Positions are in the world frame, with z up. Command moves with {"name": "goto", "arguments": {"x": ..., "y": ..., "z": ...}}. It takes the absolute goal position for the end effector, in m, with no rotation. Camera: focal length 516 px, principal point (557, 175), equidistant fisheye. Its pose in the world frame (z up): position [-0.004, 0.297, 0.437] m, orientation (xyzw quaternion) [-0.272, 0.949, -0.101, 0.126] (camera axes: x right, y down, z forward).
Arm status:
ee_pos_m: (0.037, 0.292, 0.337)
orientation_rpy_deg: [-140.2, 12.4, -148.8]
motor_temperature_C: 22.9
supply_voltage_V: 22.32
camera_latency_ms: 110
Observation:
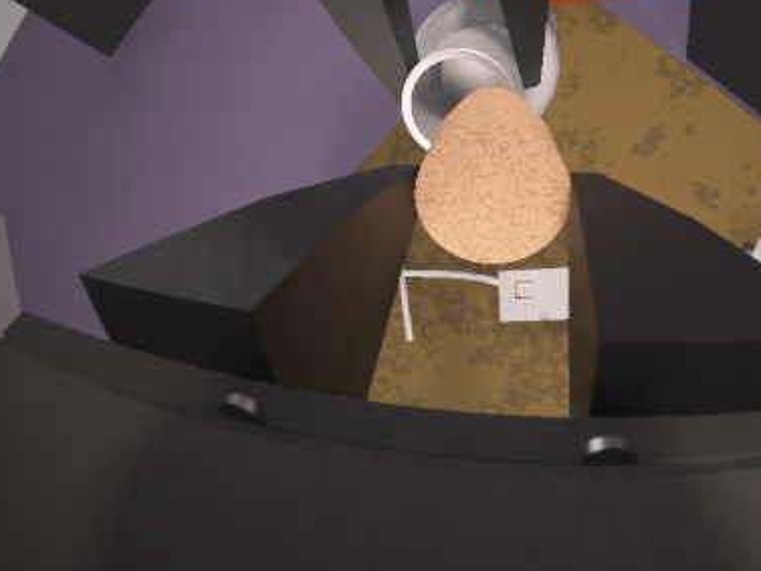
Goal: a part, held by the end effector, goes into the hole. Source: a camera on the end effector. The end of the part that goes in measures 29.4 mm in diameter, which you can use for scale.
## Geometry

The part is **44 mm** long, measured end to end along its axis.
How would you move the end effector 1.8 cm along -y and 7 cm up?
{"name": "goto", "arguments": {"x": 0.037, "y": 0.274, "z": 0.407}}
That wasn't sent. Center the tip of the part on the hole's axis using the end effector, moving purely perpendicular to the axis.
{"name": "goto", "arguments": {"x": 0.047, "y": 0.297, "z": 0.340}}
